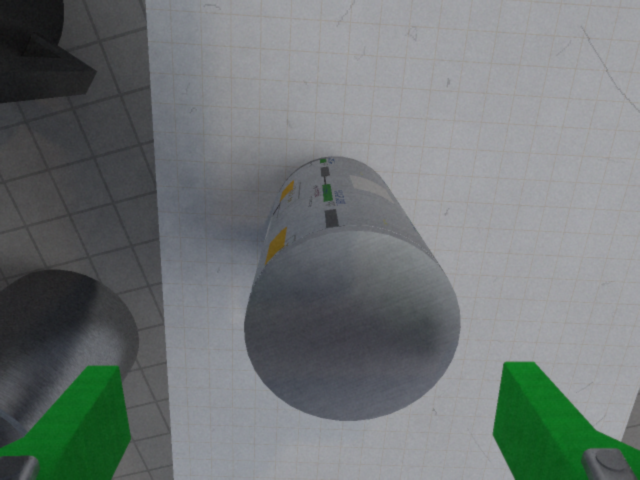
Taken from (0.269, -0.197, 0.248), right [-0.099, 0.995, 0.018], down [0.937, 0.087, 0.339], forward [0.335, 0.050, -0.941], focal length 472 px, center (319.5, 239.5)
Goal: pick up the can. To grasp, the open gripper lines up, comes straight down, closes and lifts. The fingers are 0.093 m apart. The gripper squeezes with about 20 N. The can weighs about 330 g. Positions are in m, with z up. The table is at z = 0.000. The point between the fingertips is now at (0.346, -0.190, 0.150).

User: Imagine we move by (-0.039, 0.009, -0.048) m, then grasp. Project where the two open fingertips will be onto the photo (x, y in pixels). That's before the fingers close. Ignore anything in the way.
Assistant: (206, 204) and (496, 203)

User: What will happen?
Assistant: It slips out as the fingers close.
